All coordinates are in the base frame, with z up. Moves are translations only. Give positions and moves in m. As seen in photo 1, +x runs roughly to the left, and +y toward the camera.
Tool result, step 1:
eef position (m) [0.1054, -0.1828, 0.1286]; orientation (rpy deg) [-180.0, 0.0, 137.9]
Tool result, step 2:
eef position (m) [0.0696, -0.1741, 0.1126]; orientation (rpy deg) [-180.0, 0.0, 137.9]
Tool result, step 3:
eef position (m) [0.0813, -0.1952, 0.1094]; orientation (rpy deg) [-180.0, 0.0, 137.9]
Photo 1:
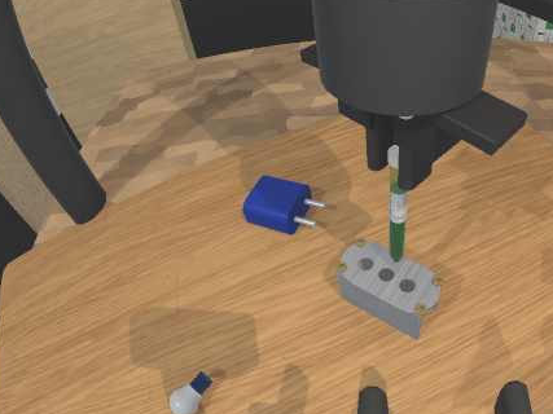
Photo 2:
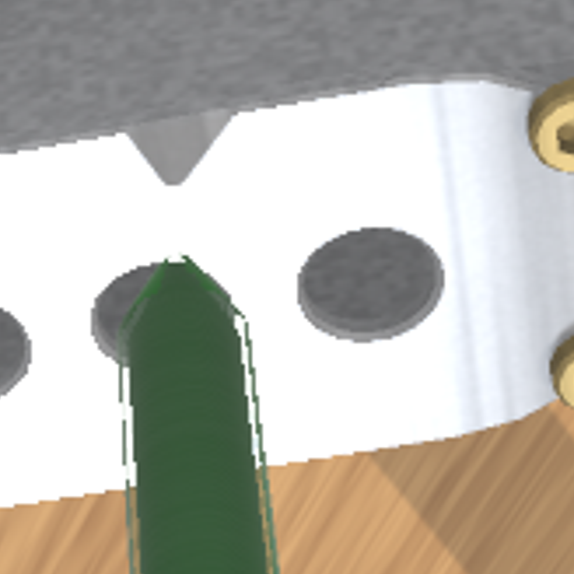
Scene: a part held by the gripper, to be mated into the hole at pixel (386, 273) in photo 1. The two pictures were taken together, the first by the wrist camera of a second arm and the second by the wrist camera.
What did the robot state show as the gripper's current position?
[0.0813, -0.1952, 0.1094]

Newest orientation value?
[-180.0, 0.0, 137.9]

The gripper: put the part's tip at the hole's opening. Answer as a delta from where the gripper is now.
[0.0063, 0.0061, -0.0048]

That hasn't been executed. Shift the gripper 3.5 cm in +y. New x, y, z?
[0.0813, -0.1602, 0.1094]

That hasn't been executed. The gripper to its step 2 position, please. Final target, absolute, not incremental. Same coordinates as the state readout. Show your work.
Now at [0.0813, -0.1952, 0.1094]
Move by [-0.0117, 0.0211, 0.0032]
x: 0.0813 - 0.0117 = 0.0696
y: -0.1952 + 0.0211 = -0.1741
z: 0.1094 + 0.0032 = 0.1126
Answer: [0.0696, -0.1741, 0.1126]
